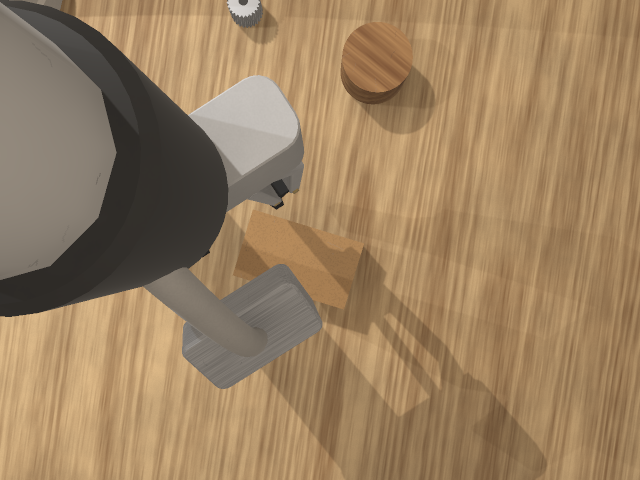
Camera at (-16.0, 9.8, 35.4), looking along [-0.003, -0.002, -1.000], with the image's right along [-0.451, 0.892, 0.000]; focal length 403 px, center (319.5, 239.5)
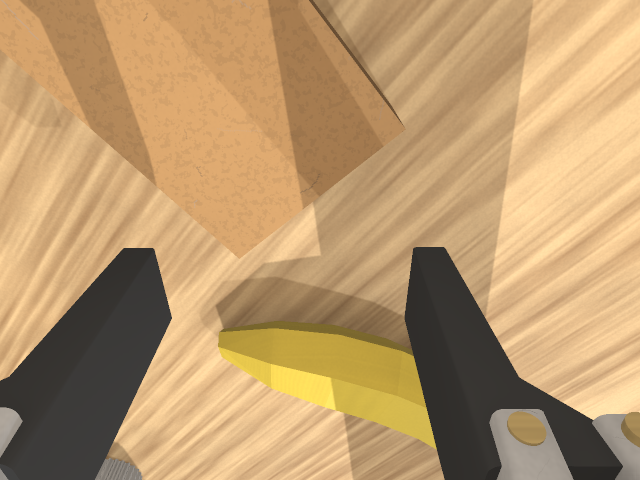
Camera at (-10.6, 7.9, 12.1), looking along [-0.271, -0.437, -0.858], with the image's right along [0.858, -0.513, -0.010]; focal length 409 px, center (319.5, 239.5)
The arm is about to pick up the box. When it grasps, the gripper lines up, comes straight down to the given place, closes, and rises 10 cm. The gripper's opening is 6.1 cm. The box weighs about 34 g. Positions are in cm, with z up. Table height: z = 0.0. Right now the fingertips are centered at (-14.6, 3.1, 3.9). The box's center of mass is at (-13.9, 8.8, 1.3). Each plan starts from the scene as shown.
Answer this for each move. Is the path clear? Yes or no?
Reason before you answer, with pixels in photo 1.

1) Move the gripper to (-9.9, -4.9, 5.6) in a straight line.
Path of the gripper's tip: (235, 219) to (105, 226)
Height above the table: 3.9 cm to 5.6 cm
Nothing is in the way.
Answer: Yes

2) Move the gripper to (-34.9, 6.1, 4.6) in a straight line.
Path of the gripper's tip: (235, 219) to (388, 0)
Height above the table: 3.9 cm to 4.6 cm
Nothing is in the way.
Answer: Yes

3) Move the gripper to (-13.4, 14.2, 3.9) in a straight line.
Path of the gripper's tip: (235, 219) to (355, 297)
Height above the table: 3.9 cm to 3.9 cm
Nothing is in the way.
Answer: Yes
